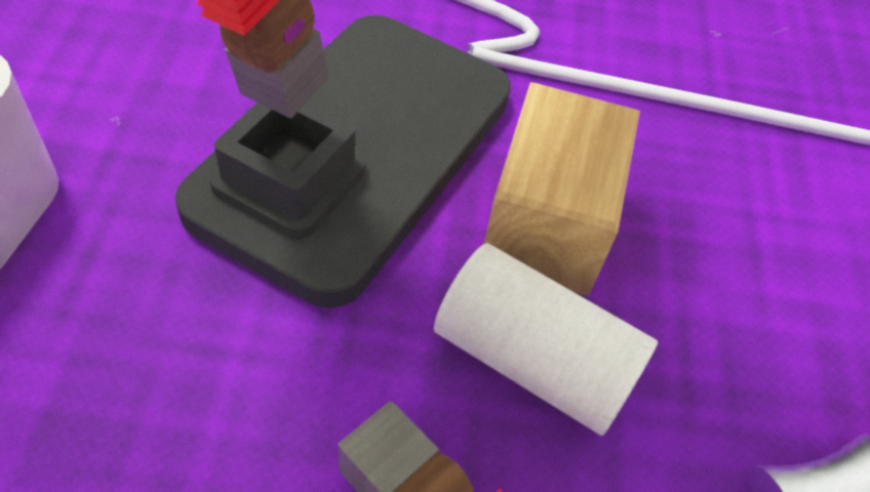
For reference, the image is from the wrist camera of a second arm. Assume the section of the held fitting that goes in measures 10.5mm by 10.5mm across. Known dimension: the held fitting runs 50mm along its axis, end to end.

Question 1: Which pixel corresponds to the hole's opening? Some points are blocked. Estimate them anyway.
(285, 136)

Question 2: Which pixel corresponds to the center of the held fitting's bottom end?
(285, 87)

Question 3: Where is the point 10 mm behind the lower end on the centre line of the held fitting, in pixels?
(273, 42)

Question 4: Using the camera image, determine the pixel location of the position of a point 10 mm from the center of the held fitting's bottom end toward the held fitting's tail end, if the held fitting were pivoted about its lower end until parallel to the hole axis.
(281, 39)

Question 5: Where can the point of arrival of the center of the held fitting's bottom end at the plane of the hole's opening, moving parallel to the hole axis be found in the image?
(289, 130)

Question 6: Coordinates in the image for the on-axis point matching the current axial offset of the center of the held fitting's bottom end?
(281, 92)

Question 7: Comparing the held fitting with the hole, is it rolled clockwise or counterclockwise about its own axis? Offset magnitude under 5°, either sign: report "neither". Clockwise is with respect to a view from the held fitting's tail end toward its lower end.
neither

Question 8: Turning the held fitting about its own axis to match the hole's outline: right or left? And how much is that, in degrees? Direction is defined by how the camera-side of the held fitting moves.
1° right

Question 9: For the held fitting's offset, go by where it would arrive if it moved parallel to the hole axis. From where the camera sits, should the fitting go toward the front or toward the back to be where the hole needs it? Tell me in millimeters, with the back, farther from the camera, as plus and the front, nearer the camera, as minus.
-1 mm

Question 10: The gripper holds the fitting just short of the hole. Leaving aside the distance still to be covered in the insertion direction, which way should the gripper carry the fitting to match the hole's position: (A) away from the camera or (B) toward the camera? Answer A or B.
B

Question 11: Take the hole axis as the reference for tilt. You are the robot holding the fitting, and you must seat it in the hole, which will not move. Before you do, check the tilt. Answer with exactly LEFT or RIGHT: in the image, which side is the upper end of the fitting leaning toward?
LEFT

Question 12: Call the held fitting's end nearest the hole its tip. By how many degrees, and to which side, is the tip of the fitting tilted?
7° to the right

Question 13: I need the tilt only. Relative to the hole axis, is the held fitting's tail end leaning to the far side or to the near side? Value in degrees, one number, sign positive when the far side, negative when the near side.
-3

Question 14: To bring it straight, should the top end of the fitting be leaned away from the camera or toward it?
Lean it 3 degrees away from the camera.
